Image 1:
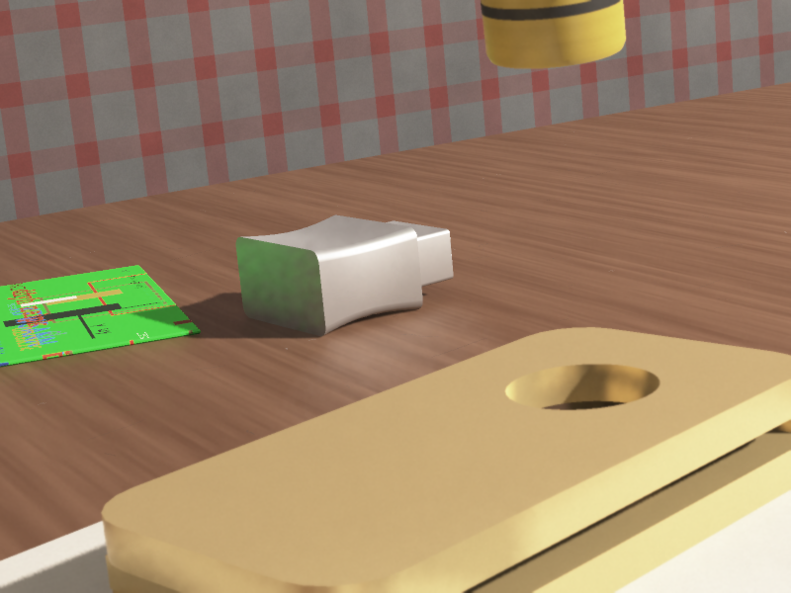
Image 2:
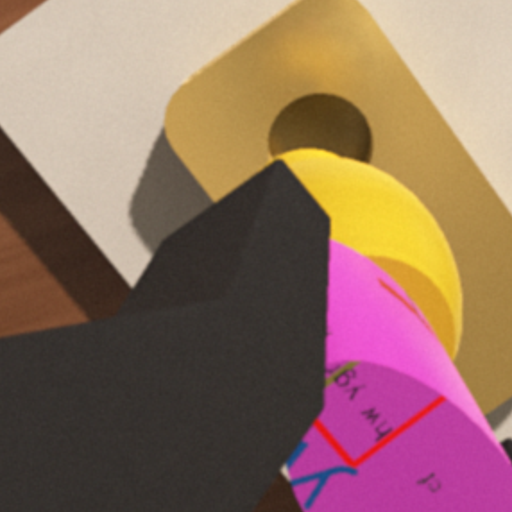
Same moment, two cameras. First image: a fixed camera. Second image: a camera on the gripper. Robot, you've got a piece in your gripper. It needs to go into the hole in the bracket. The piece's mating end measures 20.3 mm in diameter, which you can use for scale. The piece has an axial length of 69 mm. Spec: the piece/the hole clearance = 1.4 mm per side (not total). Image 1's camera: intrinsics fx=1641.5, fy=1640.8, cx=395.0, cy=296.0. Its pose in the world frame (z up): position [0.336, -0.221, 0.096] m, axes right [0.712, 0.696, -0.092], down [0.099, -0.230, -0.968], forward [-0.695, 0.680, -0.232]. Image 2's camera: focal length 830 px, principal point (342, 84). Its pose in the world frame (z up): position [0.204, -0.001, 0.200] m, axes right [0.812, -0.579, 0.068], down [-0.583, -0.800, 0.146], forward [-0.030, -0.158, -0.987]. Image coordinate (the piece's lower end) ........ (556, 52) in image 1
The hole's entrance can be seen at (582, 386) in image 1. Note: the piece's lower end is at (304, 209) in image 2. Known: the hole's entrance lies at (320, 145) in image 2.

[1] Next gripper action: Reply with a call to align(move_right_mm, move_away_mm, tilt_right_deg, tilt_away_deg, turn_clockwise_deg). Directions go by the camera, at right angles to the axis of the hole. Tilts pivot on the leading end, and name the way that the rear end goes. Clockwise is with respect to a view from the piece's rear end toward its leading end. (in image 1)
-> align(0.4, -4.6, 1, 7, 0)
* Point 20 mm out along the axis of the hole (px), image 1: (573, 256)
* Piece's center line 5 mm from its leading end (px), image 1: (553, 18)
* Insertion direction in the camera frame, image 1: [0.09, 0.97, 0.23]
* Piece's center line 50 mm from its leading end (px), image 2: (372, 381)
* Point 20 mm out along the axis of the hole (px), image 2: (324, 168)
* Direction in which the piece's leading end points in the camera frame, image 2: [-0.18, -0.20, 0.96]
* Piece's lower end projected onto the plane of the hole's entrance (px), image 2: (299, 142)
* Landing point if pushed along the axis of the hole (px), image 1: (578, 377)
